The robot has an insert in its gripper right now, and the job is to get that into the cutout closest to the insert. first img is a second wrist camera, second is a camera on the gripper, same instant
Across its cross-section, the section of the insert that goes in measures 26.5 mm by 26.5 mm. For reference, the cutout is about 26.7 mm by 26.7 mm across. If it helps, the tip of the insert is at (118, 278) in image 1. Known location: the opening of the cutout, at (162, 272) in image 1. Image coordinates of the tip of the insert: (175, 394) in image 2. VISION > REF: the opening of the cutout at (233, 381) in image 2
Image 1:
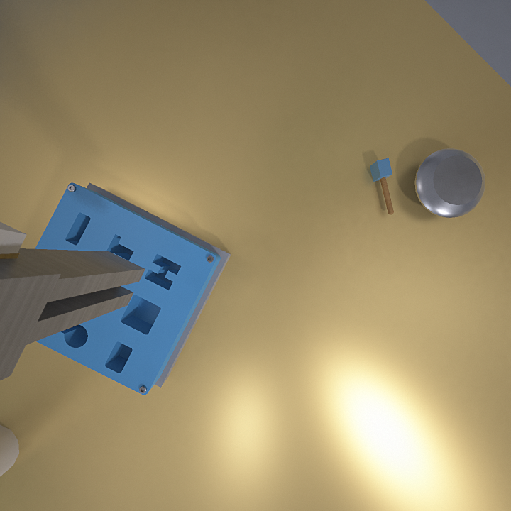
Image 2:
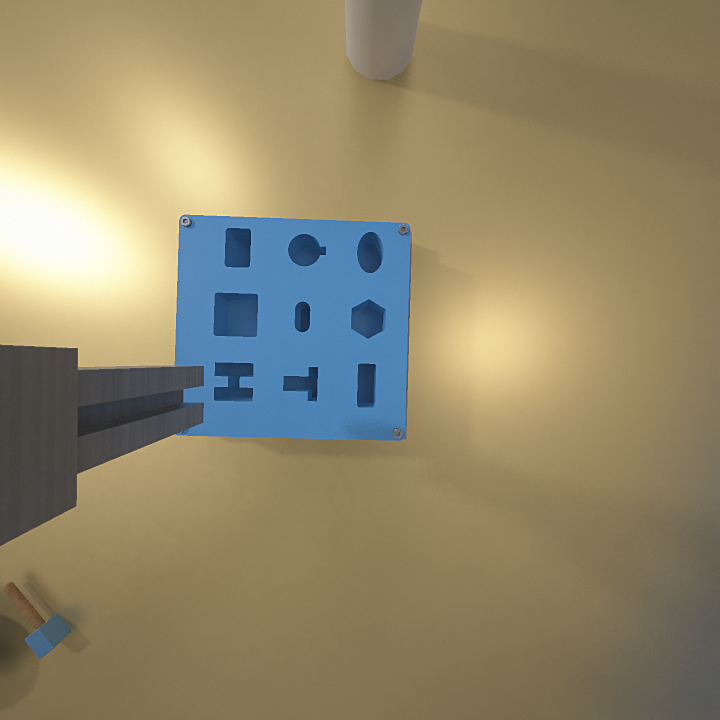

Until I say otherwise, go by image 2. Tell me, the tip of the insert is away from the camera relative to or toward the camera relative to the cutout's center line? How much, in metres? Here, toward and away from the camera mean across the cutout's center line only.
0.000 m
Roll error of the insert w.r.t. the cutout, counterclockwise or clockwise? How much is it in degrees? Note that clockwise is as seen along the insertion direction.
counterclockwise, 1°
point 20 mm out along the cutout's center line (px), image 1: (152, 273)
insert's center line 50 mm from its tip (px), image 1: (35, 291)
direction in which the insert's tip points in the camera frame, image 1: [-0.01, 0.00, 1.00]
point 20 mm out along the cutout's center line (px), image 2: (220, 384)
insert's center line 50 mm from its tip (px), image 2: (64, 414)
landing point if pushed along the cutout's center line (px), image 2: (234, 383)
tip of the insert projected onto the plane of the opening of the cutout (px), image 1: (162, 271)
